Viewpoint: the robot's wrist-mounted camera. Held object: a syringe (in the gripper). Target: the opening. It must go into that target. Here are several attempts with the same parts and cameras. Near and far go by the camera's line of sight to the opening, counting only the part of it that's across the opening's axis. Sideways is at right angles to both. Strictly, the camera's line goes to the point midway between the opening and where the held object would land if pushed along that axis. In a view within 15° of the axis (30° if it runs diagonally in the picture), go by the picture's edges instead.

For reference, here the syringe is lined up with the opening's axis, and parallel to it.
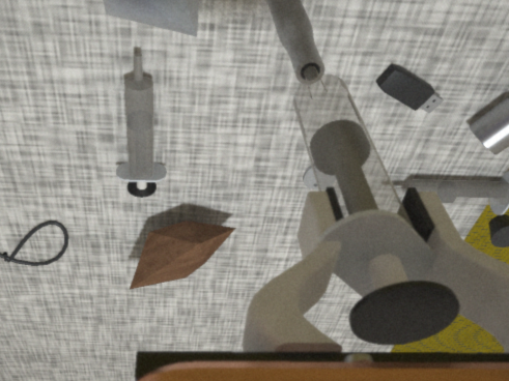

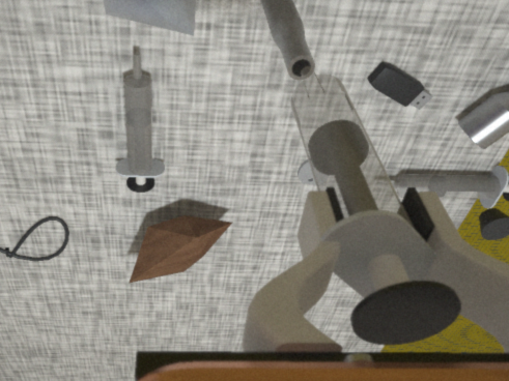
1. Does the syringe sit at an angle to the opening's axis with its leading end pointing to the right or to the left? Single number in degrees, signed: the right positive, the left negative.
-0.4

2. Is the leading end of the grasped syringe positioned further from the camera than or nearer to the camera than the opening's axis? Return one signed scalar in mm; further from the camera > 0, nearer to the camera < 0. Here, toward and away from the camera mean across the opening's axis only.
-4

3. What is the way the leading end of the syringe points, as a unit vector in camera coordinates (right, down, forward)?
[-0.01, -0.69, 0.72]

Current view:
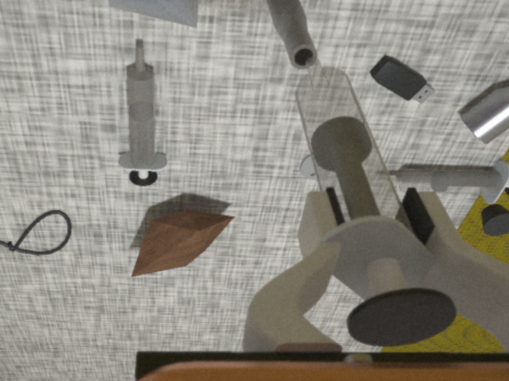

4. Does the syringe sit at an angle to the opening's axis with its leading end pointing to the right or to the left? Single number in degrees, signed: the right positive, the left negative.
1.5

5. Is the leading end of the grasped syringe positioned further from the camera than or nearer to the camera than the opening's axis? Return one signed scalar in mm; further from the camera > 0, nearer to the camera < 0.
-5

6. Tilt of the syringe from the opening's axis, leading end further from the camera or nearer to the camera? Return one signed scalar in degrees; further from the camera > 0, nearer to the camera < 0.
-2.6

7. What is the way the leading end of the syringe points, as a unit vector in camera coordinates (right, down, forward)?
[0.00, -0.73, 0.68]
